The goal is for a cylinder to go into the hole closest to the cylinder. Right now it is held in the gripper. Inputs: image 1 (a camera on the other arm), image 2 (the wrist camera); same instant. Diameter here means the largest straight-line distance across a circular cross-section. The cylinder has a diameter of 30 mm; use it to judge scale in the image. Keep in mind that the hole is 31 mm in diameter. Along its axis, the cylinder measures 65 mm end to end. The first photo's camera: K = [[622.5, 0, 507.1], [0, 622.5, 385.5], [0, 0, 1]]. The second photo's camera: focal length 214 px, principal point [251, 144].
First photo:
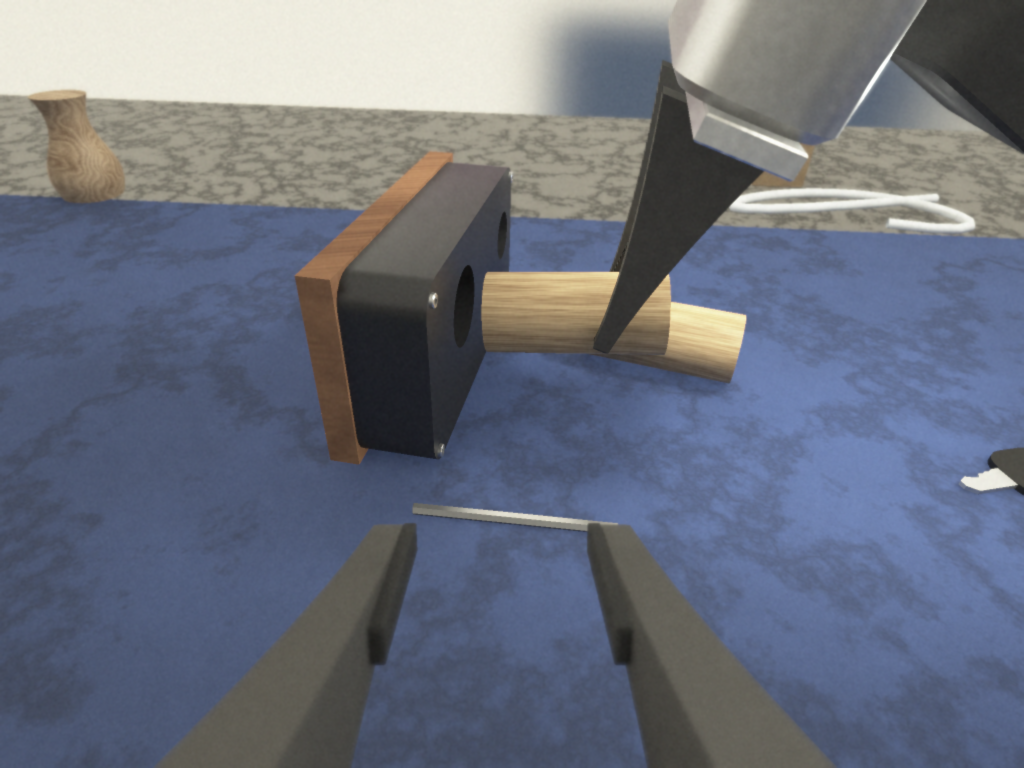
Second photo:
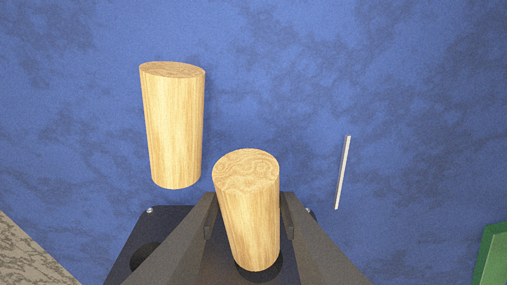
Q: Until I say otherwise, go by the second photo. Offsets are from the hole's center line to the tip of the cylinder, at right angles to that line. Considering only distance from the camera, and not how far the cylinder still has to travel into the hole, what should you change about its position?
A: Move it closer to the camera

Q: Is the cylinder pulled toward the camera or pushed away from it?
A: pushed

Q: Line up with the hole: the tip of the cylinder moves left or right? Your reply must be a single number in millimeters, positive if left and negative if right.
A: -2

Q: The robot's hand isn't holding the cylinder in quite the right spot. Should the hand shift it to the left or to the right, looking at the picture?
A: It should shift it to the right.

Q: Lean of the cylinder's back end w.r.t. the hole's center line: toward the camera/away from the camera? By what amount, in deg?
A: Toward, 5°

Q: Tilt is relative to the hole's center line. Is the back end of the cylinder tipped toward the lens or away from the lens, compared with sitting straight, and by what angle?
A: Toward the lens, 5°

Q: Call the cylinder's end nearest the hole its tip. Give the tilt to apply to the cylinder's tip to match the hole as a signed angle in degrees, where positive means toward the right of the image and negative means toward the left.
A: -4°

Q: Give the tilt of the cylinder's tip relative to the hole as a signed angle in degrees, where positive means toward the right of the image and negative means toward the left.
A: +4°
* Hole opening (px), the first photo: [464, 306]
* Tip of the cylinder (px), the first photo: [488, 312]
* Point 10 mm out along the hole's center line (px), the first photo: [490, 309]
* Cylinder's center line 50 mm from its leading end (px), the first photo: [622, 313]
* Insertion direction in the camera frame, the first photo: [-0.98, -0.13, 0.14]
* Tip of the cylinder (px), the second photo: [255, 245]
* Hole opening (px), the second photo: [258, 257]
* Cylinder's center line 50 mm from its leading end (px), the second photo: [248, 191]
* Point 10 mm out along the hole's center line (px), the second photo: [258, 247]
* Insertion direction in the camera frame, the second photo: [0.00, 0.85, 0.52]
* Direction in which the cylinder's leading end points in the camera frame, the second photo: [0.08, 0.81, 0.59]
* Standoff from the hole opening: 9 mm
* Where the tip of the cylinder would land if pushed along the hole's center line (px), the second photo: [255, 253]
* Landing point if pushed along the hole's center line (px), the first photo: [466, 309]
